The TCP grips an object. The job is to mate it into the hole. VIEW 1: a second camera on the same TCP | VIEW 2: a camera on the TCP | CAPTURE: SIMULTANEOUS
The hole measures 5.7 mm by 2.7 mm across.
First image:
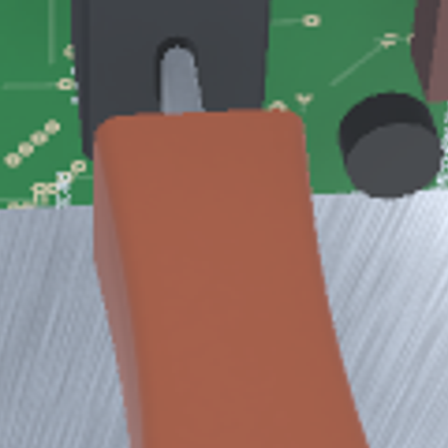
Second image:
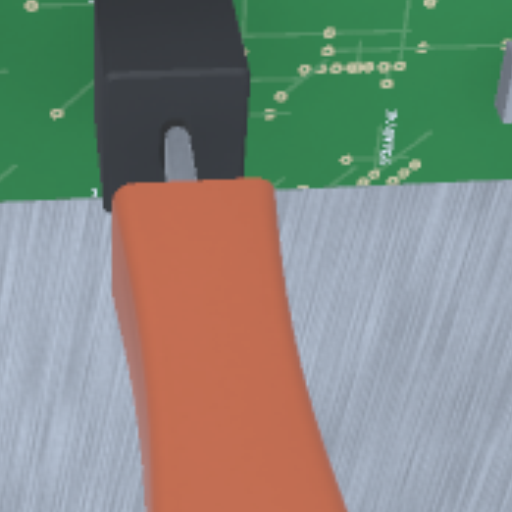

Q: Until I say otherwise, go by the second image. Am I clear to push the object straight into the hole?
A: Yes. It's lined up and straight, so push it straight in.
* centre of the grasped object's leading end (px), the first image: [176, 73]
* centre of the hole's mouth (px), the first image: [175, 71]
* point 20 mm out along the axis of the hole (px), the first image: [212, 286]
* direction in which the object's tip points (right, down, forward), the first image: [-0.11, -0.59, 0.80]
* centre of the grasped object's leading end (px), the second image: [175, 146]
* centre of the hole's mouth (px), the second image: [175, 145]
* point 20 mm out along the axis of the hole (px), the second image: [203, 316]
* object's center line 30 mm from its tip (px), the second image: [221, 422]
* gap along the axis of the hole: 0.2 mm
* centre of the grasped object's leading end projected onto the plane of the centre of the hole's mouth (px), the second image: [175, 145]
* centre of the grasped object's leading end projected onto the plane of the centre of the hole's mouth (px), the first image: [175, 71]
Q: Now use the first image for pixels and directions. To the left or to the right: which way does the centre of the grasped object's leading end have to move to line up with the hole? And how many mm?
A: 0.0 mm
